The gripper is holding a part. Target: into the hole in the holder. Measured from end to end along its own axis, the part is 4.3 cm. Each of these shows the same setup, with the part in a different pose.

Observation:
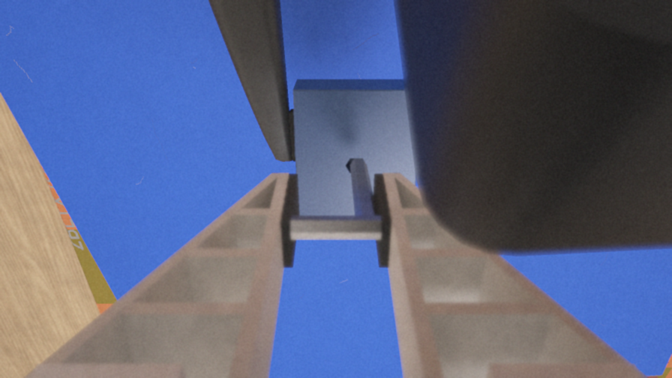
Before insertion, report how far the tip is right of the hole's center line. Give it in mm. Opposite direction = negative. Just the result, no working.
1
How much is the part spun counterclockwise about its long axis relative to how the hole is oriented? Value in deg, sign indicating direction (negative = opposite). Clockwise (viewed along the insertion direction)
0
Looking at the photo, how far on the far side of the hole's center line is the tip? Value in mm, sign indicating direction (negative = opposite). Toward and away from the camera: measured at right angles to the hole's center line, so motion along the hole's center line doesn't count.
-3
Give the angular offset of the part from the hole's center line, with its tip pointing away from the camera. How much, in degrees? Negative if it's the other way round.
4
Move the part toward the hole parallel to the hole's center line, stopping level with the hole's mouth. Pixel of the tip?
(356,154)
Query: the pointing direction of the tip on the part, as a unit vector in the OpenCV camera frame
[0.00, -0.33, 0.94]

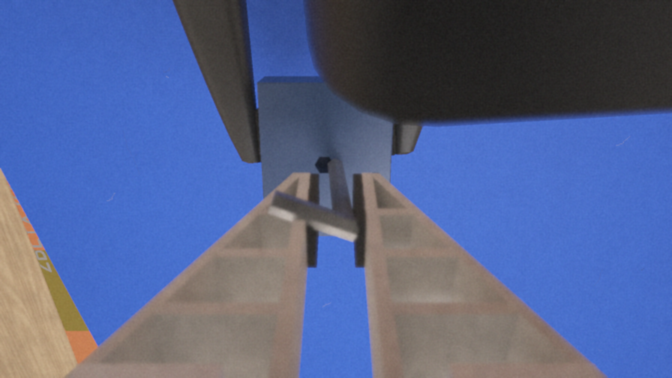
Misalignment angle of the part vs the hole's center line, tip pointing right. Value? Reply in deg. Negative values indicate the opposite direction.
-2
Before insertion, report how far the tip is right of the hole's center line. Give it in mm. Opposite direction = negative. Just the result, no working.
3
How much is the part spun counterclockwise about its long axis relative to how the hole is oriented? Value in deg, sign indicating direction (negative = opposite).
-21
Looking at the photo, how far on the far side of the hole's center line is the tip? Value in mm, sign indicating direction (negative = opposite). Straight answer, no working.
0
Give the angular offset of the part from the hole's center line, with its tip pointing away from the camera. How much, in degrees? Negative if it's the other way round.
0
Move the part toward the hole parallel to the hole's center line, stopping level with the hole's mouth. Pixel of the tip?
(335,165)
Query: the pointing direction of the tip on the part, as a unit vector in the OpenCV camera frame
[-0.04, -0.32, 0.95]

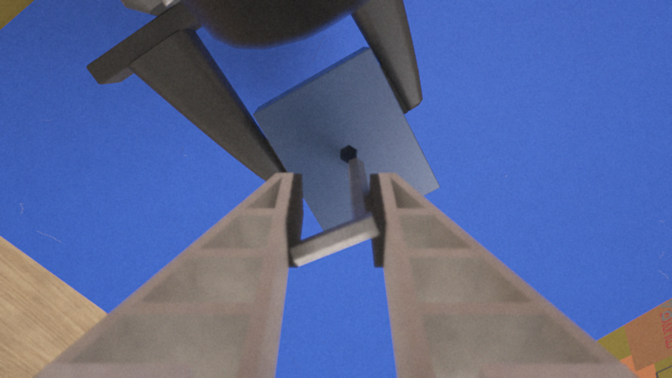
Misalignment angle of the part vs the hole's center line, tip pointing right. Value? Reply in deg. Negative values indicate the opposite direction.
3
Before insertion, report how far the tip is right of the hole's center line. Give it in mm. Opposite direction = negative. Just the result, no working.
2
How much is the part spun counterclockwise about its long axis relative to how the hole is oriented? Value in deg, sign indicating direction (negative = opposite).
-5
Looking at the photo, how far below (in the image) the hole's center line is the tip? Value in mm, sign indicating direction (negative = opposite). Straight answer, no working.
2
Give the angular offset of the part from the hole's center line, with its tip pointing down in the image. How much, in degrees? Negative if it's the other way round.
-2
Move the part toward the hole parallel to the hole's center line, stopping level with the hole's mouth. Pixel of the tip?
(354,162)
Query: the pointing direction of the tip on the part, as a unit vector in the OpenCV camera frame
[0.00, -0.33, 0.94]
